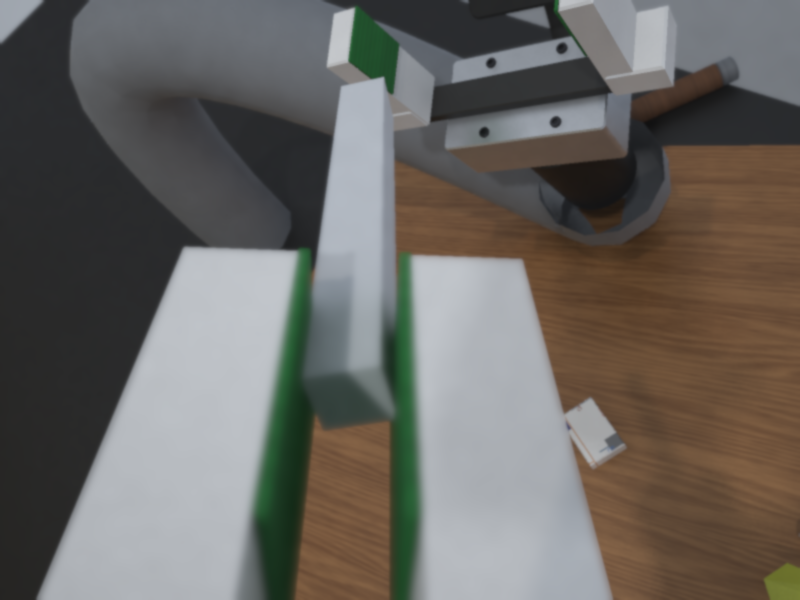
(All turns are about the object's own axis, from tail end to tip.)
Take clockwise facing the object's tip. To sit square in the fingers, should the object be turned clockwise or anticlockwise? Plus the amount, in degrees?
anticlockwise, 15°
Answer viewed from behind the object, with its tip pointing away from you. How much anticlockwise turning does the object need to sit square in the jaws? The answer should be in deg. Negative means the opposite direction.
-15
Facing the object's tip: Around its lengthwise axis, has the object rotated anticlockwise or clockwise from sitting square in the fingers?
clockwise
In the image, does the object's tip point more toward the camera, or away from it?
away
